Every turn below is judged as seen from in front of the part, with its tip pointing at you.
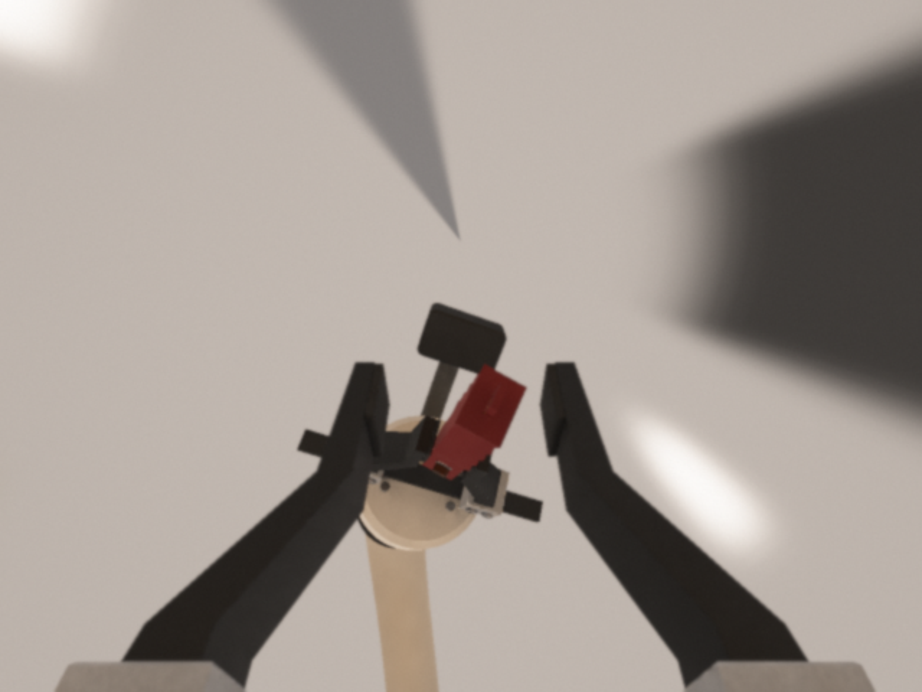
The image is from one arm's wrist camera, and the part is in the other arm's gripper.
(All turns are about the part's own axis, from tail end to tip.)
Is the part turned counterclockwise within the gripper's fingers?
No
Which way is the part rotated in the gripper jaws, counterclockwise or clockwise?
Clockwise
